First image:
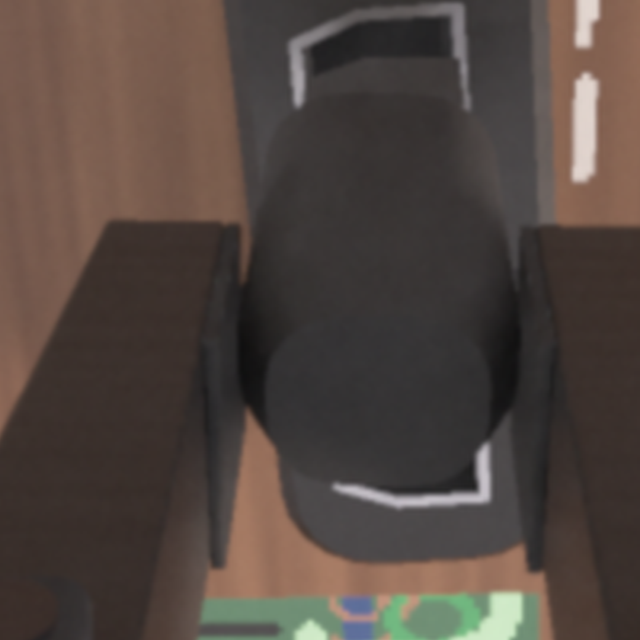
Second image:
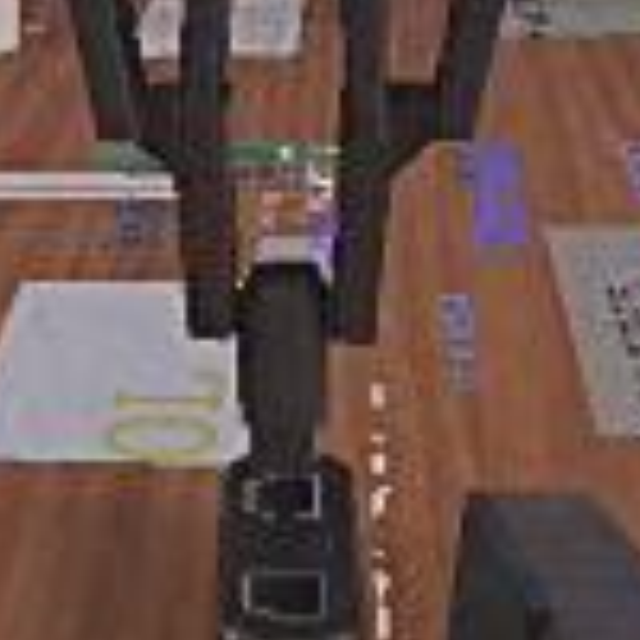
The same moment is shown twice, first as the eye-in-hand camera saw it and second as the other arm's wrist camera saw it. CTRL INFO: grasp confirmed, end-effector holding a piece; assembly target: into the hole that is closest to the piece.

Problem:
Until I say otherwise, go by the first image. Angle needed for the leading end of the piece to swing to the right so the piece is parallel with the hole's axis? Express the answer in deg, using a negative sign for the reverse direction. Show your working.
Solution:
Leading end at (381, 134)
30 mm back along its center line: (379, 299)
If it were straight, that would be at (379, 299)
The difference has a component of 0.0 px to the left
At about 14.5 px/mm, that's 0.0 / 14.5 = 0.0 mm
Its rear end leans asin(0.0 / 30) = 0° that way
=> 0
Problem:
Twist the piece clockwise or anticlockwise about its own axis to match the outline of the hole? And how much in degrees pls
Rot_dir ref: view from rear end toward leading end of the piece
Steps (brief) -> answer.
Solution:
Across its leading end, its midline runs from (305, 133) to (457, 135)
Matched to the hole, that would run from (305, 139) to (457, 129)
So it's rolled about 5° clockwise
=> Anticlockwise, 5°
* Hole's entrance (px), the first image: (381, 96)
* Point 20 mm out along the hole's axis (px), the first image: (380, 187)
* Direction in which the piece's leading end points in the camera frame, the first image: [0.00, -0.41, 0.91]
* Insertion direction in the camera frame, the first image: [0.00, -0.41, 0.91]
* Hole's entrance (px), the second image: (283, 496)
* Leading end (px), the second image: (283, 462)
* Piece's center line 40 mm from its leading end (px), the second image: (284, 287)
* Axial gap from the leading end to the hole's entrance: 8.5 mm
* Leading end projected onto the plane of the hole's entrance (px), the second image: (283, 496)
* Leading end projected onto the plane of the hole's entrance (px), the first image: (381, 98)
